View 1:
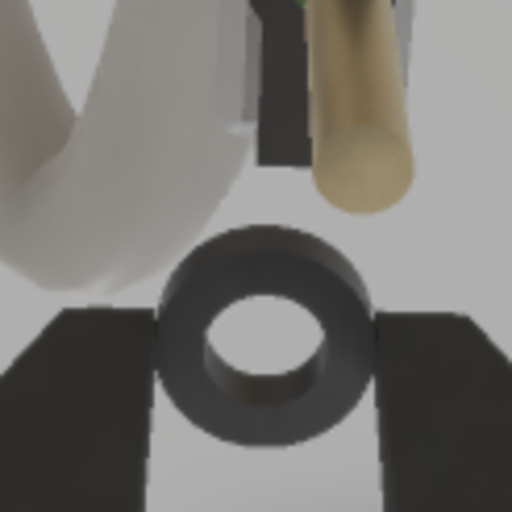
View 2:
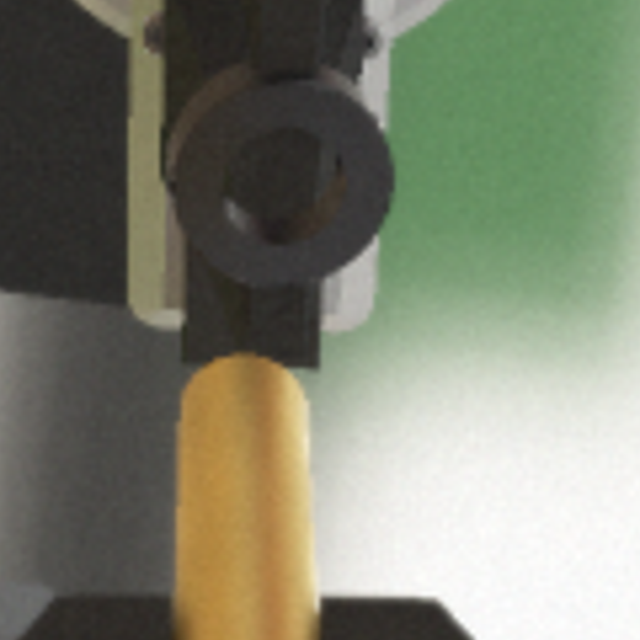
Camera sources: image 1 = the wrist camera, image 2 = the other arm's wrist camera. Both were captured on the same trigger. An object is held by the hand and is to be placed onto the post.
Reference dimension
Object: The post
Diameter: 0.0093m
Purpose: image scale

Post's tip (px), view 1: (363, 169)
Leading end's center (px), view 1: (265, 322)
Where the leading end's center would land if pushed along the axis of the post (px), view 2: (289, 302)
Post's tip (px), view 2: (243, 411)
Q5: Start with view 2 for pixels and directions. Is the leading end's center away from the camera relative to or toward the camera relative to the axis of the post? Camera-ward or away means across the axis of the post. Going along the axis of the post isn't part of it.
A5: Toward
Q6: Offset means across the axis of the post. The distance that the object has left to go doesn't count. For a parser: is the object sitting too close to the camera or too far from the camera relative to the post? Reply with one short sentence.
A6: It is too close to the camera.
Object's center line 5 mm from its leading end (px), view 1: (265, 349)
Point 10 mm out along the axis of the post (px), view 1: (368, 223)
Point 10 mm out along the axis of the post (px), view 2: (242, 351)
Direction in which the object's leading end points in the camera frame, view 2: [0.10, 0.52, -0.85]
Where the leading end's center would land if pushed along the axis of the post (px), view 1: (265, 197)
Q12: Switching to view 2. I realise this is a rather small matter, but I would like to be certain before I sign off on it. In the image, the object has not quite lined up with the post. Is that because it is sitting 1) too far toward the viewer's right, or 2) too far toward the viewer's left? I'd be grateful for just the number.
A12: 1
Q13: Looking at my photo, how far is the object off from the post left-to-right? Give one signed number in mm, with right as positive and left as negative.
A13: +3.6 mm
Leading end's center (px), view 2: (283, 187)
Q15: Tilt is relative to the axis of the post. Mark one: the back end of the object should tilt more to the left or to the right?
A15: right
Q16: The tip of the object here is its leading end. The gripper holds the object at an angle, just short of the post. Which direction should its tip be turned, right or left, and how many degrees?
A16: Left, 6 degrees
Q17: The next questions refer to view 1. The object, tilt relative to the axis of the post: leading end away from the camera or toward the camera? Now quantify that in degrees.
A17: Away, 6°
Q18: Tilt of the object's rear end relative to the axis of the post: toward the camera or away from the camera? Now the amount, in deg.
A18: Toward, 6°
